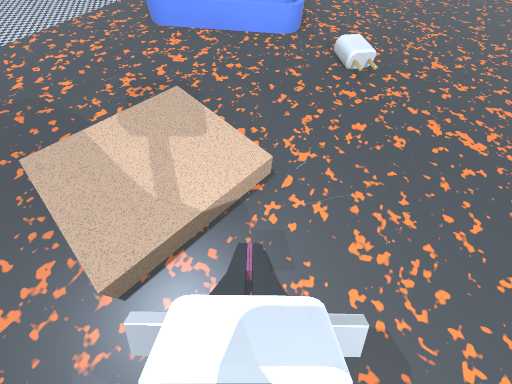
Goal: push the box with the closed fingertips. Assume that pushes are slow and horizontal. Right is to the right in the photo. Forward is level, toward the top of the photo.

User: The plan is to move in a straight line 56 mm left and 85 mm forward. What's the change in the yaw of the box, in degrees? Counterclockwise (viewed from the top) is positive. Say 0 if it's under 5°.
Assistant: 25

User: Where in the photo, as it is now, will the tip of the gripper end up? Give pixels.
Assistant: [186, 150]

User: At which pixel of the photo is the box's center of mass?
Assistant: [154, 166]

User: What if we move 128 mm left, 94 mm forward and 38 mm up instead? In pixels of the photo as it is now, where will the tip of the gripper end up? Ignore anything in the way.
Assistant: [77, 103]
